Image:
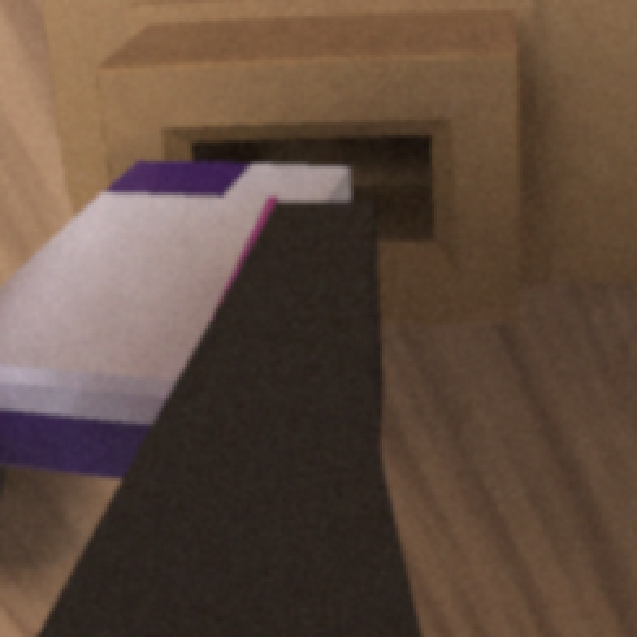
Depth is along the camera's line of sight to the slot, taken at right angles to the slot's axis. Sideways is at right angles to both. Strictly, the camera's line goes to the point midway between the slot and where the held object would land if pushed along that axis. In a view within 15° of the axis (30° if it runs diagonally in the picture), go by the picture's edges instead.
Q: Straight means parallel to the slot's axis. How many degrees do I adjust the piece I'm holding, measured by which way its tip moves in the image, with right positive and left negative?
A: -6.6°
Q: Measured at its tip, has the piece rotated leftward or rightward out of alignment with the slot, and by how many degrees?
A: Rightward, 6.6°
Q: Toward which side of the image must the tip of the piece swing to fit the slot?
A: Left
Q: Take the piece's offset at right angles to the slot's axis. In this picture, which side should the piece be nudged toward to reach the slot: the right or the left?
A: It should be nudged toward the right.
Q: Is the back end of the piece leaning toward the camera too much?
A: No
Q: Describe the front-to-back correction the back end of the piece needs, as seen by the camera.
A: Leaning toward the camera
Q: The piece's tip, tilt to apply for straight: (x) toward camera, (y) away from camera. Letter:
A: y
